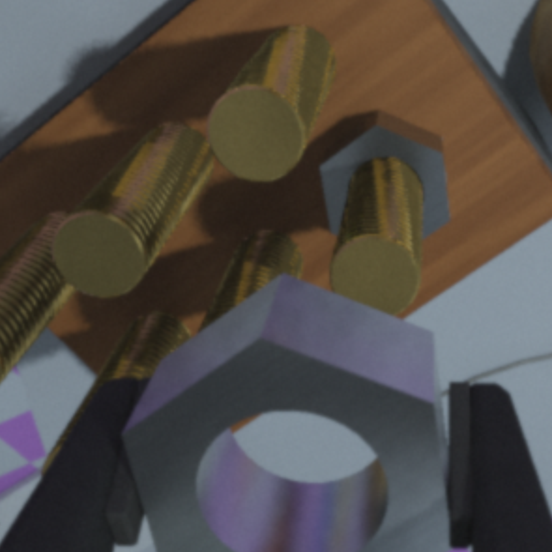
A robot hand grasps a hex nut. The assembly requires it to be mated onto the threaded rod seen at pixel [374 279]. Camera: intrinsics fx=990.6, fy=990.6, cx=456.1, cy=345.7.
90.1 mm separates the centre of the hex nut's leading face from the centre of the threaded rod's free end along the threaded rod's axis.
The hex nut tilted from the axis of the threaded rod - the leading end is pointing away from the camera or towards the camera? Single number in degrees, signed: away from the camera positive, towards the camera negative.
1
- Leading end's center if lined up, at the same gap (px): [338, 549]
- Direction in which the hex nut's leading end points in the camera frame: [-0.02, -0.44, 0.90]
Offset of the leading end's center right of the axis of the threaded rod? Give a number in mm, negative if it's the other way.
-6.3
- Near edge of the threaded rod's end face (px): [381, 240]
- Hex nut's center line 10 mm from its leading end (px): [300, 457]
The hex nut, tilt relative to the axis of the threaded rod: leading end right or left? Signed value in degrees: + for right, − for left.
0
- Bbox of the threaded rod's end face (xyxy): [331, 239, 417, 318]
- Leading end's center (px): [310, 413]
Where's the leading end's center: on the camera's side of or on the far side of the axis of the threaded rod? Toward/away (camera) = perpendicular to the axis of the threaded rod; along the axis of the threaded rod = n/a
Camera's side
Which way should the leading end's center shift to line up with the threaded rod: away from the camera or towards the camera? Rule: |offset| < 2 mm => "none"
Away
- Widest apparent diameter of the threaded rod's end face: 86 px
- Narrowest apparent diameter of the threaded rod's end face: 78 px
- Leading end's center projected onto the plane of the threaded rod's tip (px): [359, 185]
